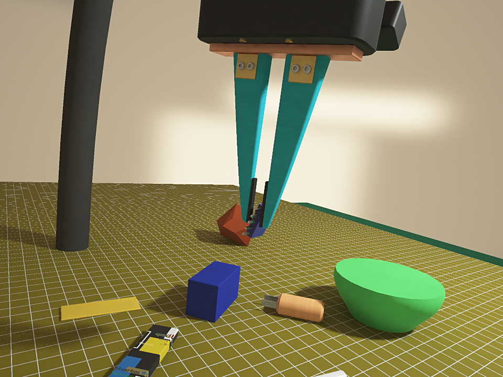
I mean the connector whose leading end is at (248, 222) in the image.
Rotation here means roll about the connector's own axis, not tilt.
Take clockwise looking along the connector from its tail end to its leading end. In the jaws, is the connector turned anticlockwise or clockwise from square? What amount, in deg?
15° anticlockwise
